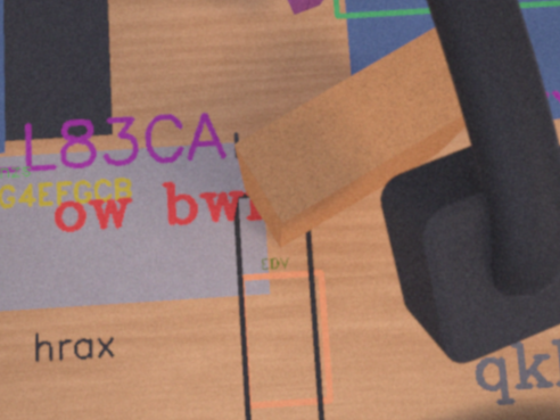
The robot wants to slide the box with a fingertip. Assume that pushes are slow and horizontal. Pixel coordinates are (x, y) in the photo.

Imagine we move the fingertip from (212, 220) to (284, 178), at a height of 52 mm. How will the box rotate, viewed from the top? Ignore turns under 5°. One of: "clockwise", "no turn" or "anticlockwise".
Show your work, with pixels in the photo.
In the photo, it goes mostly right.
The center of mass is at (352, 149). Projected to the push's height, it's at (360, 132).
The push's line passes through the center of mass.
Pushing right, through the center of mass, slides it with almost no turn.
Answer: no turn
